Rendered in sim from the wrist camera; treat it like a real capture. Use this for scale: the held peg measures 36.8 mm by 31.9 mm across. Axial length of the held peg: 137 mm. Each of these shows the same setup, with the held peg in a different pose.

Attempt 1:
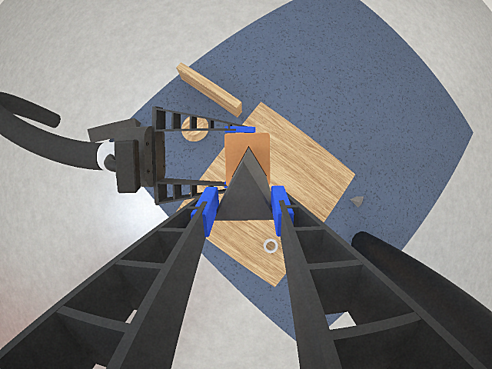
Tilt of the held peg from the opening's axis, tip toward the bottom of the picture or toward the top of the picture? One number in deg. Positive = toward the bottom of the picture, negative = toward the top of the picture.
0
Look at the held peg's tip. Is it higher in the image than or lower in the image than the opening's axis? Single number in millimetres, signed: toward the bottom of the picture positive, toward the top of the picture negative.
+0.3
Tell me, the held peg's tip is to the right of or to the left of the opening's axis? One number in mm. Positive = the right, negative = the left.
0.0

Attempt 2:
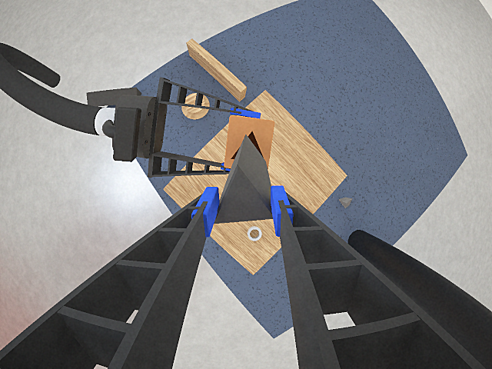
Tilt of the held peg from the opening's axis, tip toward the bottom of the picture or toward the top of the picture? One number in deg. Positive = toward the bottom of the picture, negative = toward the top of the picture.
-4
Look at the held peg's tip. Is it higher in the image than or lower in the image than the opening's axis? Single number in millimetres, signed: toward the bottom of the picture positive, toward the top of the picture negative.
+2.1
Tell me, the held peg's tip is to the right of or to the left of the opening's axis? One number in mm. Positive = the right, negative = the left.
-1.9

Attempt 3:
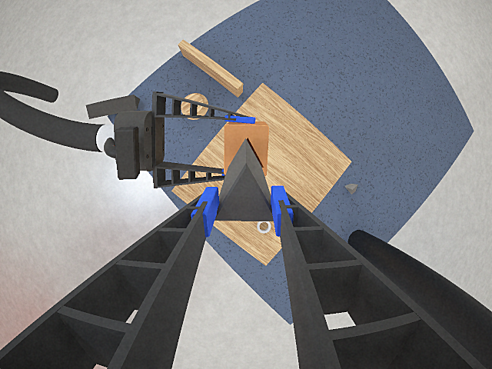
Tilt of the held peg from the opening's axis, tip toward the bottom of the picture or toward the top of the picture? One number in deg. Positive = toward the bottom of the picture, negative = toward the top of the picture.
+3
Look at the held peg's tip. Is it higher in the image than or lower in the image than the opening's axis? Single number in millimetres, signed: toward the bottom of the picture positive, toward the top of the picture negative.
-1.6
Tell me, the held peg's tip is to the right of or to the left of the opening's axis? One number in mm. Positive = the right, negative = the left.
-1.9

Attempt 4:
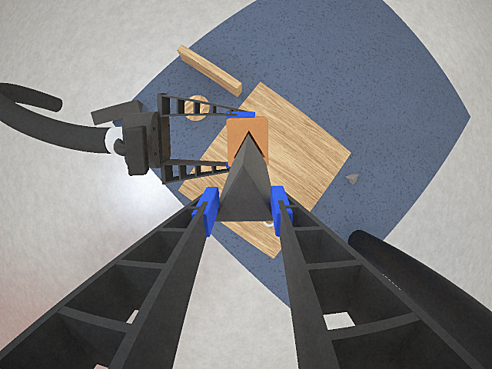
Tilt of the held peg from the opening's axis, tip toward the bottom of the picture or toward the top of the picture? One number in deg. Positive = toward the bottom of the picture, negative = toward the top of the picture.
0
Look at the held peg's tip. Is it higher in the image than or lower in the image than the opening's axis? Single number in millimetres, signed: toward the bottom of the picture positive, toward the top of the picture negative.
0.0
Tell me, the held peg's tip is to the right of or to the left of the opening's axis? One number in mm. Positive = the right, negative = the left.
0.0

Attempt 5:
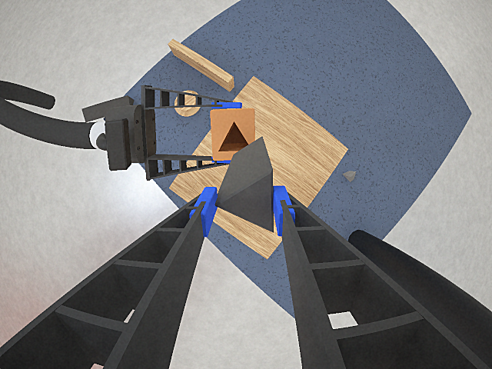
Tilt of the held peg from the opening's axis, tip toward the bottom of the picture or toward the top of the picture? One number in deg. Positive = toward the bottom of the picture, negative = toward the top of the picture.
0
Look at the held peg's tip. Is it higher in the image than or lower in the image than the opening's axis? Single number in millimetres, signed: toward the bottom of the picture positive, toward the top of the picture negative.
+11.5
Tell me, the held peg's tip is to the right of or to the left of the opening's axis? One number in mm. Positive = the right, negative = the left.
+20.6

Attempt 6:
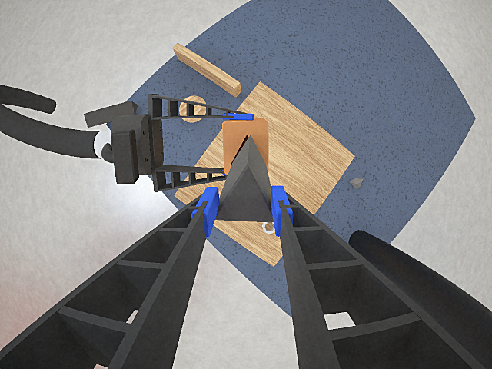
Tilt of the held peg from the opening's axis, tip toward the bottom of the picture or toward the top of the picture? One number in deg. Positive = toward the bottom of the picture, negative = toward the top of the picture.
0
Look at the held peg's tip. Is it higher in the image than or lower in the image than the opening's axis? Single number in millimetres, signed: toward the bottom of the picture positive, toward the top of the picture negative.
-0.9
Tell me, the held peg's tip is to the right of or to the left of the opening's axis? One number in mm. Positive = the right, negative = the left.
+2.3

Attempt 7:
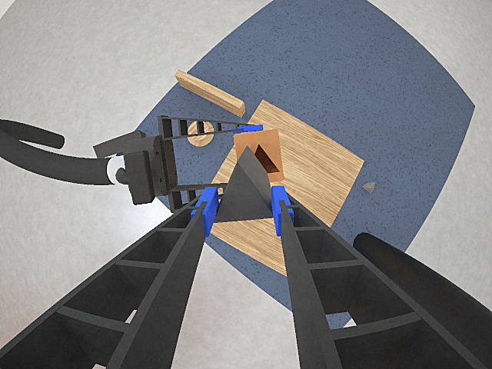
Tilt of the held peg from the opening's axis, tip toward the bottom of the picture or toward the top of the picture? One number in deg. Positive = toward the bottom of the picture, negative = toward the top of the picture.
-1
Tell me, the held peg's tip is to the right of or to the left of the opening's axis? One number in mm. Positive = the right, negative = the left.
-13.1

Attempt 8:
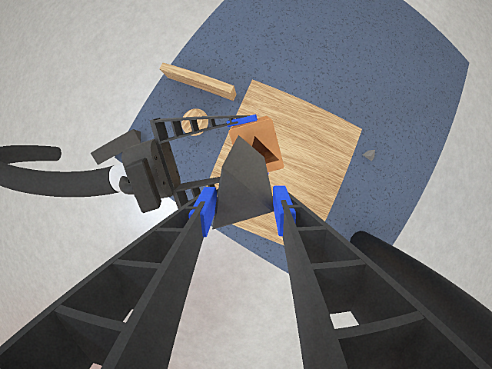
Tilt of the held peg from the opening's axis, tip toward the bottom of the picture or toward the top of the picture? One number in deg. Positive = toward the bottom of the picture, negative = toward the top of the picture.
+1
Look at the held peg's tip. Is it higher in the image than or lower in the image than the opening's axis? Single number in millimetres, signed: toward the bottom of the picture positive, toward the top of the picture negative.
-3.3
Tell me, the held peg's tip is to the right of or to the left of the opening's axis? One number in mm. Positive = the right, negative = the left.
-16.4
